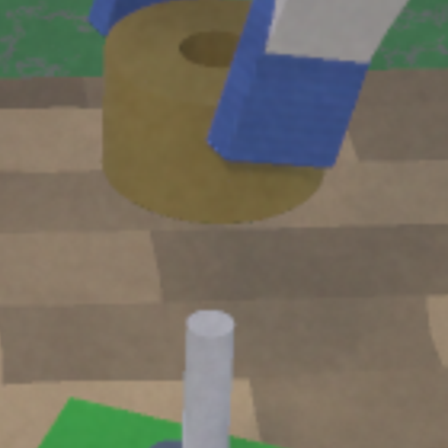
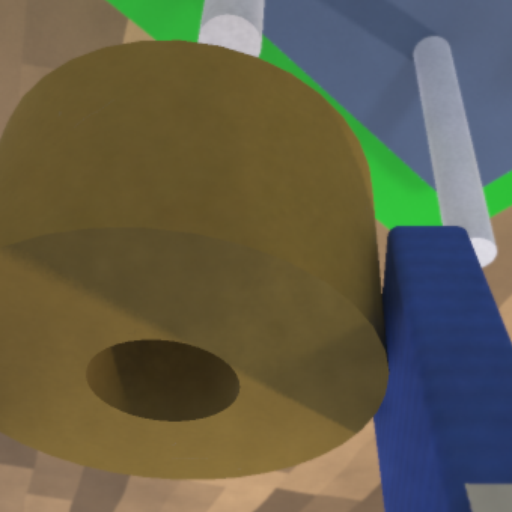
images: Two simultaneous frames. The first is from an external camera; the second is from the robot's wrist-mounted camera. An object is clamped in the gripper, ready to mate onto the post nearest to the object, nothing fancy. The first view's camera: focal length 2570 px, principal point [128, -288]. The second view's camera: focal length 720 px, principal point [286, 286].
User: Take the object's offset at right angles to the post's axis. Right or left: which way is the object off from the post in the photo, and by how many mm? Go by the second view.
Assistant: Left, 2.1 mm
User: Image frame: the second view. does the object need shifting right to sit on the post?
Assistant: yes
